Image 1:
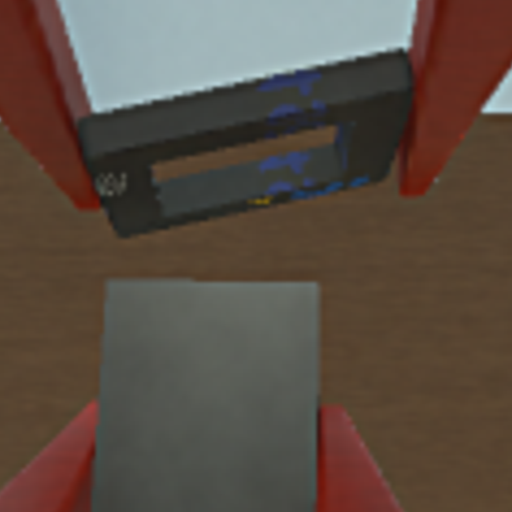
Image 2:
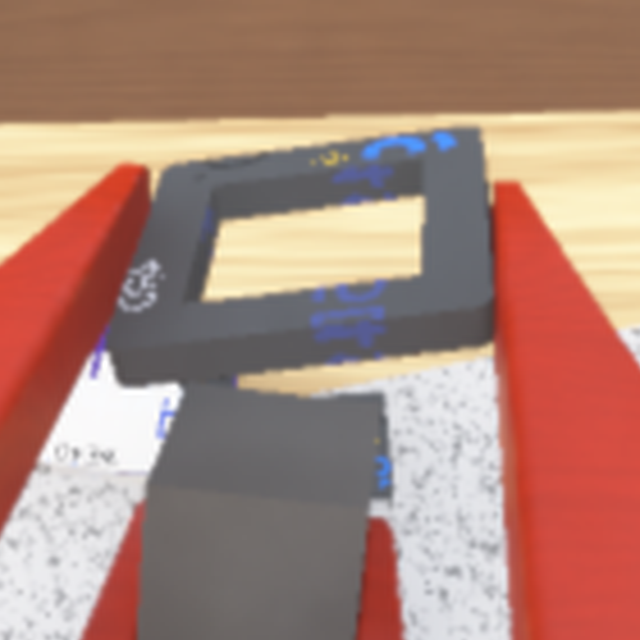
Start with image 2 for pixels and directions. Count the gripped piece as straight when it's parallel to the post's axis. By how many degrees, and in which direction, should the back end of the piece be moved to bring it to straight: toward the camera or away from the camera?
9°, away from the camera
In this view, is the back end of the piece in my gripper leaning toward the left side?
Yes
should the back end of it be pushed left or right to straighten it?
right
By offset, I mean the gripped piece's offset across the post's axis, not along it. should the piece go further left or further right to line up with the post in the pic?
further left
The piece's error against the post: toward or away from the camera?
Away
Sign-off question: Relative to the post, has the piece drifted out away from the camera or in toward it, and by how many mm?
Out away from the camera, 2.5 mm
